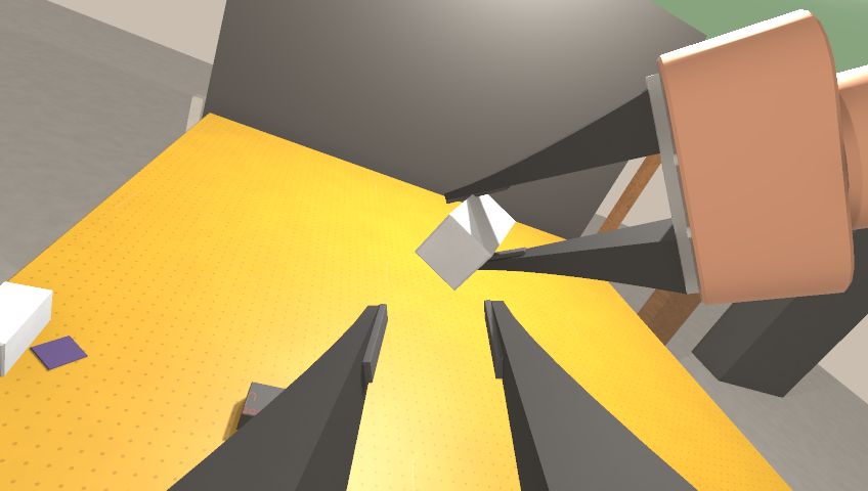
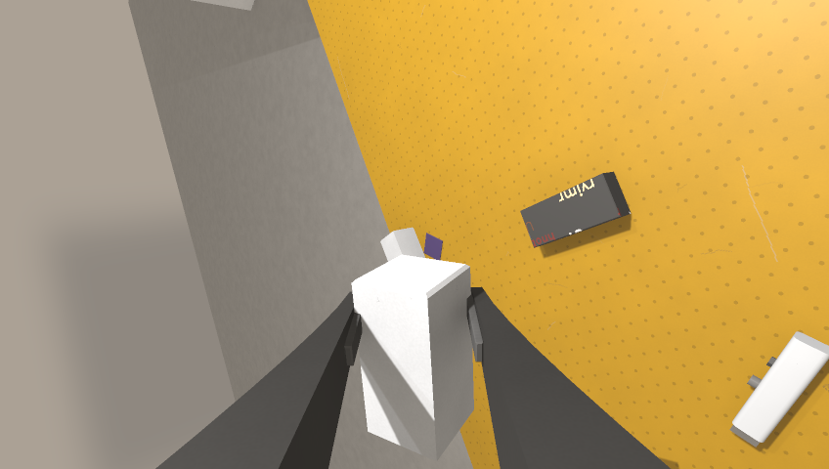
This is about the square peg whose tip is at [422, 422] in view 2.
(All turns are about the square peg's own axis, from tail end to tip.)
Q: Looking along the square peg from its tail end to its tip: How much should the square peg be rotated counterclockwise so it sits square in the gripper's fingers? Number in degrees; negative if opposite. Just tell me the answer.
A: 31
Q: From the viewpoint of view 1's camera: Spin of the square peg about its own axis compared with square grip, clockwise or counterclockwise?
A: Counterclockwise
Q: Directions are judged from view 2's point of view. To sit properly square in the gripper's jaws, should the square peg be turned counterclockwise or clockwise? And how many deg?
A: 31° counterclockwise
